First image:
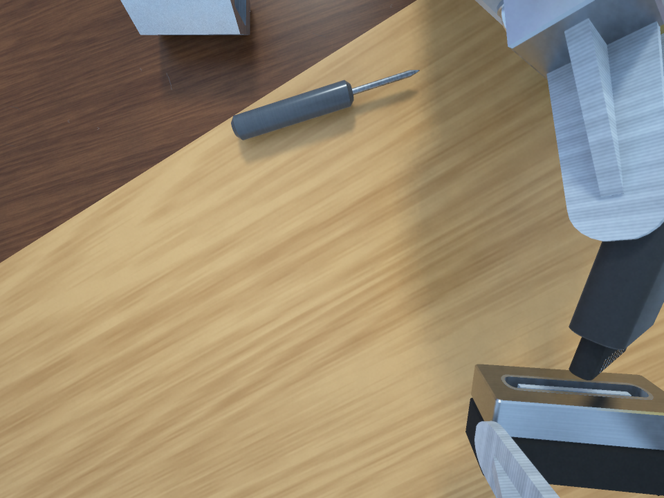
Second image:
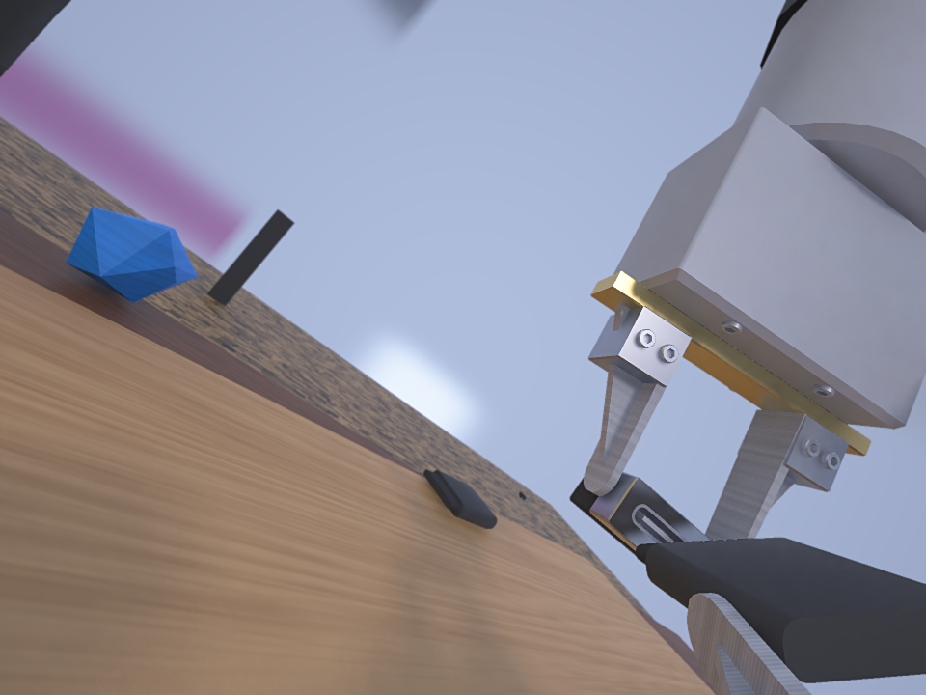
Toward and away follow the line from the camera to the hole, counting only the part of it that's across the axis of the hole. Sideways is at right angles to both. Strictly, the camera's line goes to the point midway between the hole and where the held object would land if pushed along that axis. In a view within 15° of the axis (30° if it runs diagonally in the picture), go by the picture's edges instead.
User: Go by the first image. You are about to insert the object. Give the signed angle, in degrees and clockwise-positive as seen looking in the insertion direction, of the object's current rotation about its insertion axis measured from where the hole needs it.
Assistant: -41°

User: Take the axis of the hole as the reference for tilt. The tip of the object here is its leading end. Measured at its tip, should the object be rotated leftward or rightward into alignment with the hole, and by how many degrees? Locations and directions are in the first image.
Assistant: Rightward, 6°

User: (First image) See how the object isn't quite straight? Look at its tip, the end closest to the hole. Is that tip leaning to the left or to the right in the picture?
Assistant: Left

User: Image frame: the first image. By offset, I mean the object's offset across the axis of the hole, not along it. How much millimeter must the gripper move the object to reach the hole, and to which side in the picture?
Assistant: 3.3 mm to the left

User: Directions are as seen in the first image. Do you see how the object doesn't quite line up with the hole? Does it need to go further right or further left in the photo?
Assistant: It needs to go further left.
